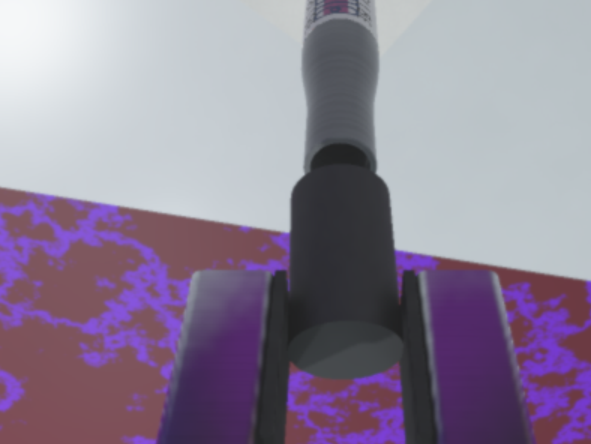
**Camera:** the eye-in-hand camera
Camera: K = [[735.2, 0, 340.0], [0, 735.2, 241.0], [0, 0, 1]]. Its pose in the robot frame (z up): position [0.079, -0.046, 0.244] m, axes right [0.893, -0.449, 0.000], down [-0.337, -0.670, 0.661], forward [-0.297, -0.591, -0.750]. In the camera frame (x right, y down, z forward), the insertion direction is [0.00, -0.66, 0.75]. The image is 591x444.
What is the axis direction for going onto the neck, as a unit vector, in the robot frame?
[0.00, 0.00, -1.00]
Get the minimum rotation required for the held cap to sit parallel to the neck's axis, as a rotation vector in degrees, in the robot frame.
[-10, 3, 0]
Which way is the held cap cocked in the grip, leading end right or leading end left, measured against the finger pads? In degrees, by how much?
2° left
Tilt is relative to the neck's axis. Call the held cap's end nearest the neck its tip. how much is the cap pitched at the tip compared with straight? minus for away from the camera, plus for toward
+10°
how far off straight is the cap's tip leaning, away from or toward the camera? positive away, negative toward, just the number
-10°
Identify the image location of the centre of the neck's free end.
(340, 168)
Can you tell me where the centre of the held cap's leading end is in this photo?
(340, 197)
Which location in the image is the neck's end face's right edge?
(377, 168)
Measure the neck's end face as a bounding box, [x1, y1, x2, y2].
[303, 137, 377, 197]
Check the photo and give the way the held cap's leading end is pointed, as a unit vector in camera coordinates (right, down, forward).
[-0.03, -0.78, 0.62]
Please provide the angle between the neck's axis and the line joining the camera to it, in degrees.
36
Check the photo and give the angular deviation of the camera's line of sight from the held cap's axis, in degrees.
48
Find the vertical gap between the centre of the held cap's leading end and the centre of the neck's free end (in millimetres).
9.2
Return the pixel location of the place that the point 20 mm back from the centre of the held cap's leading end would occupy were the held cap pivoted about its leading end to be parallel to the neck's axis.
(340, 274)
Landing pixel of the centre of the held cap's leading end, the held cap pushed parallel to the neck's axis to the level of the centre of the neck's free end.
(340, 167)
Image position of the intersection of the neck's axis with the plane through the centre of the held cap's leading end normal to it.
(340, 198)
